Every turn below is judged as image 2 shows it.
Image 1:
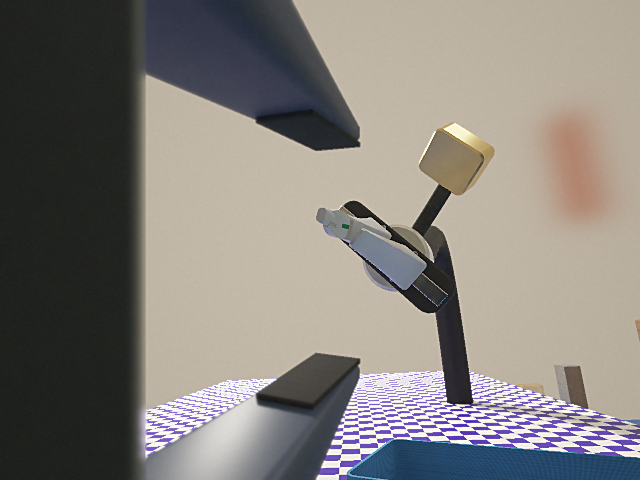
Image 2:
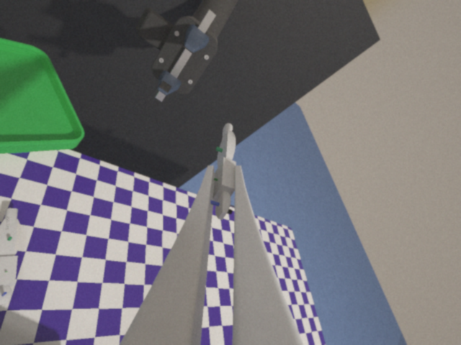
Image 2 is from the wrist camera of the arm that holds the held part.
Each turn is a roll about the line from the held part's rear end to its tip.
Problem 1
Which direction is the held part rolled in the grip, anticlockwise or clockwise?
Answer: Clockwise
